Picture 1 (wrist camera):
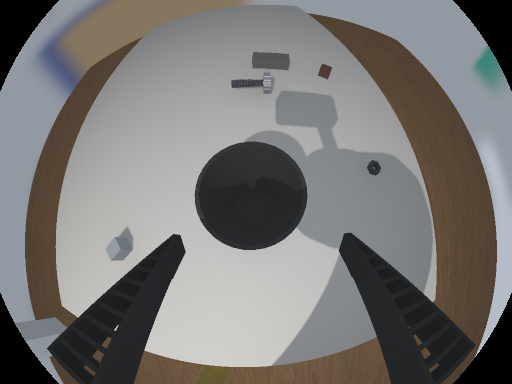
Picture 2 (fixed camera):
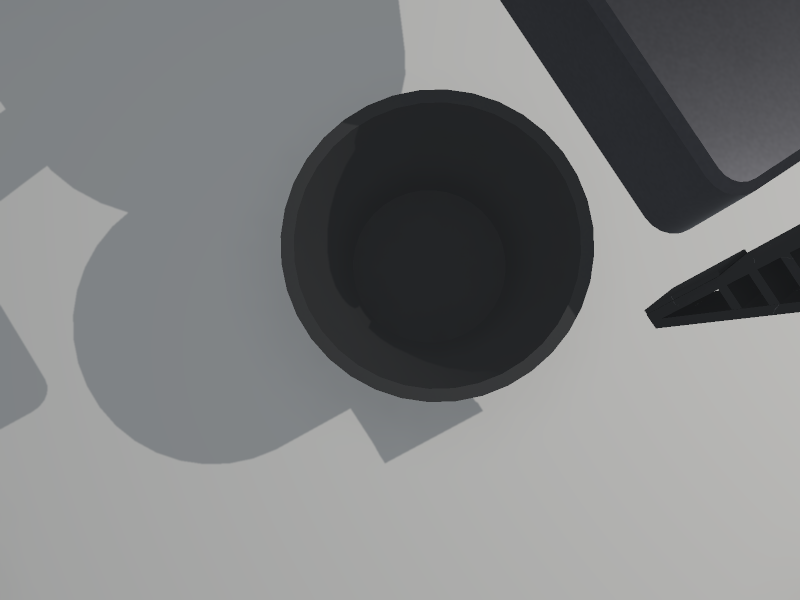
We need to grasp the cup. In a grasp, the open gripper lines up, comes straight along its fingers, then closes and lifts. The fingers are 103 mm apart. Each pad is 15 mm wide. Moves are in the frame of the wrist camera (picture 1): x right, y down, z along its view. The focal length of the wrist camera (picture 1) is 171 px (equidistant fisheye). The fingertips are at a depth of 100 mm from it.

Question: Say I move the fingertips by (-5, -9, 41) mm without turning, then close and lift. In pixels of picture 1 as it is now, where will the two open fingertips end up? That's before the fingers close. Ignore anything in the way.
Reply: (196, 220) and (314, 219)

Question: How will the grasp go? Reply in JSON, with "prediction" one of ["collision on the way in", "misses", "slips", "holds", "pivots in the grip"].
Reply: {"prediction": "holds"}
